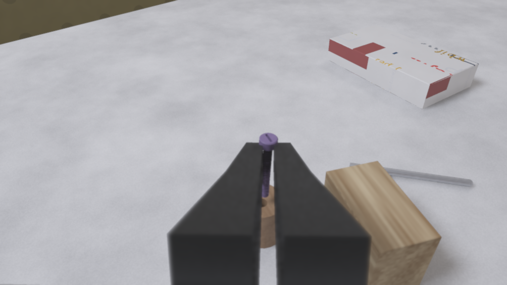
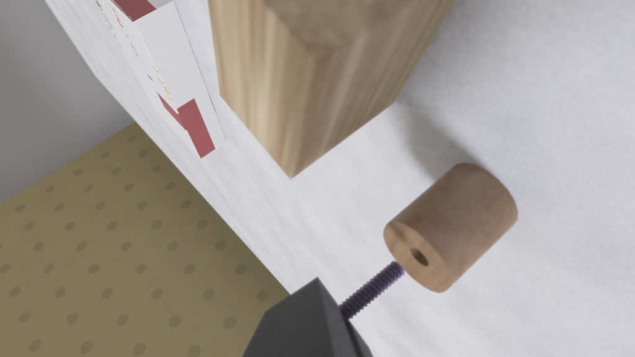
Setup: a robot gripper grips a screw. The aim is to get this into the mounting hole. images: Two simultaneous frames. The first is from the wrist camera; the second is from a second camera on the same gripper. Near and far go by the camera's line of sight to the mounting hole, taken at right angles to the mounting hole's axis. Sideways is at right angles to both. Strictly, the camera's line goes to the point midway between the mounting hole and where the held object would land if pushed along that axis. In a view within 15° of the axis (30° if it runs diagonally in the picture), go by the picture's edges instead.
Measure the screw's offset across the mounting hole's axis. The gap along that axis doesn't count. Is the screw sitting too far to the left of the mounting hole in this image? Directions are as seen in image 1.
No
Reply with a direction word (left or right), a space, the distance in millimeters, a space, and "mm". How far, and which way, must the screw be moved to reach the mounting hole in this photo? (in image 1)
left 1 mm
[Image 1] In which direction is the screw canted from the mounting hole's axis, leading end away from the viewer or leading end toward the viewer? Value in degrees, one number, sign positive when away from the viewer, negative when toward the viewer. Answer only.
1.4
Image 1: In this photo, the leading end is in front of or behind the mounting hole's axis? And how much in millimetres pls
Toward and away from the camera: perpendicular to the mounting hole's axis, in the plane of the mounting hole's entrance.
0 mm
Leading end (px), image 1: (264, 194)
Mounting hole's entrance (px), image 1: (261, 202)
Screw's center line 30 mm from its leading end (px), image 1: (268, 143)
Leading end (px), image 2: (398, 267)
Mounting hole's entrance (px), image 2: (419, 256)
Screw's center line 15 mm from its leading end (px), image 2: (346, 310)
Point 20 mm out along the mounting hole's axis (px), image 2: (353, 317)
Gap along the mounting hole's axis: 5 mm
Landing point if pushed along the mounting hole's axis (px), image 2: (415, 252)
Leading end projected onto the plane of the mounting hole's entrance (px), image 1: (264, 202)
